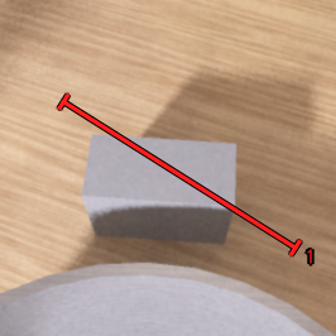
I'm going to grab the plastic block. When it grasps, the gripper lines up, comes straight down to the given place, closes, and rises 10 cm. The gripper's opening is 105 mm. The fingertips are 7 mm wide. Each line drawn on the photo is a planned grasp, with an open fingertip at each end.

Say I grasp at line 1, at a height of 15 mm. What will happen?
It slips out as the fingers close.
